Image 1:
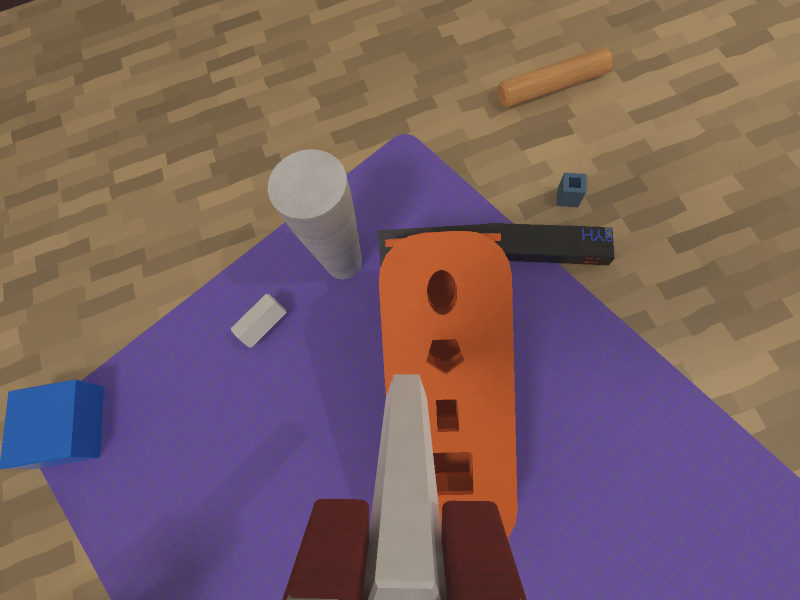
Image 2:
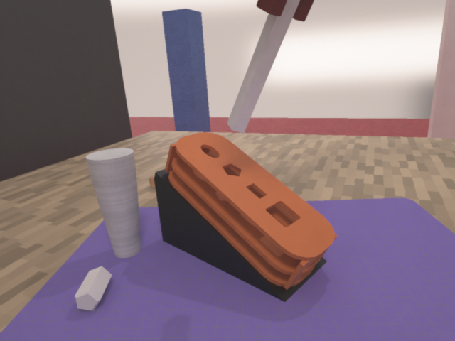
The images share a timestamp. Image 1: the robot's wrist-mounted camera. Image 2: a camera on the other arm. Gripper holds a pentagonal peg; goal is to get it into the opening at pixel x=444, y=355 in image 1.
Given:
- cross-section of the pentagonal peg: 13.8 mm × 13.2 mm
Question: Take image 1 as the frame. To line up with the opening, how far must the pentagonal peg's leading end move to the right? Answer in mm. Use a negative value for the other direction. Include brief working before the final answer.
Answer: Leading end at (406, 390), opening at (444, 355)
Gap along the axis ≈ 42.7 mm
Pushed straight in, it lands at (411, 357)
Its miss has a component of 33.9 px to the left
Scale that way ≈ 2.35 px/mm
Offset = 33.9 / 2.35 = 14.4 mm
=> 14.4
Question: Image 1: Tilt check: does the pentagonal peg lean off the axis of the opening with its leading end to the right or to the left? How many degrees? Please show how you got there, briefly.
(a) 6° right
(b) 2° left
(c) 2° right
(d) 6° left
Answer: Leading end at (406, 390)
50 mm back along its center line: (405, 464)
If it were straight, that would be at (396, 461)
The difference has a component of 9.0 px to the right
At about 4.25 px/mm, that's 9.0 / 4.25 = 2.1 mm
Its rear end leans asin(2.1 / 50) = 2° that way, so its leading end points to the left
=> b
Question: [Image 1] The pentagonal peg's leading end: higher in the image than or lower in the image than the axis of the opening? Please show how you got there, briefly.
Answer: Leading end at (406, 390), opening at (444, 355)
Gap along the axis ≈ 42.7 mm
Pushed straight in, it lands at (411, 357)
Its miss has a component of 2.7 px toward the bottom of the picture
Scale that way ≈ 2.29 px/mm
Offset = 2.7 / 2.29 = 1.2 mm
=> Lower
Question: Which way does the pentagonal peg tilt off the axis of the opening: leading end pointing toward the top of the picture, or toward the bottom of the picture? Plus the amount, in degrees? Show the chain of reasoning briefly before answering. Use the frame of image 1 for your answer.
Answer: Leading end at (406, 390)
50 mm back along its center line: (405, 464)
If it were straight, that would be at (396, 461)
The difference has a component of 3.4 px toward the bottom of the picture
At about 4.01 px/mm, that's 3.4 / 4.01 = 0.8 mm
Its rear end leans asin(0.8 / 50) = 1° that way, so its leading end points toward the top of the picture
=> Up, 1°
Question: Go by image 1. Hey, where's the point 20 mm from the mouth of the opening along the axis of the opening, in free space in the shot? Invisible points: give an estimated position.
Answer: (446, 368)
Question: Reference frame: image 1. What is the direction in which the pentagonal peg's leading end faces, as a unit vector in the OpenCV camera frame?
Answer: [0.02, -0.16, 0.99]
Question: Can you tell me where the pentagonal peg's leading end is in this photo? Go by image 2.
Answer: (236, 127)
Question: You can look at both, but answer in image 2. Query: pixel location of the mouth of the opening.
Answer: (232, 170)
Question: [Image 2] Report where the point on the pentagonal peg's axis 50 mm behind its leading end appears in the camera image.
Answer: (265, 57)
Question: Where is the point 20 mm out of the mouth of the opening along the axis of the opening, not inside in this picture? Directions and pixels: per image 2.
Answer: (240, 149)
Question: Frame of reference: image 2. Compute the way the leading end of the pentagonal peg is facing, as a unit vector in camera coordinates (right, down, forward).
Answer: [-0.33, 0.76, 0.56]
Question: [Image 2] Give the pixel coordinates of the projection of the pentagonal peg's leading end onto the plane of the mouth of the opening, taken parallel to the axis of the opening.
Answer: (219, 175)
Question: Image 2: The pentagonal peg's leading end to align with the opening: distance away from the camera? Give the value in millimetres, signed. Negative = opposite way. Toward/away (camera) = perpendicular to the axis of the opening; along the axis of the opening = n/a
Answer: 12.3
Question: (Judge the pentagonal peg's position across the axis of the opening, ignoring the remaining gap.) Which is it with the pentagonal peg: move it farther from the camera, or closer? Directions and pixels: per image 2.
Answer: Move it farther from the camera, 12.3 mm.
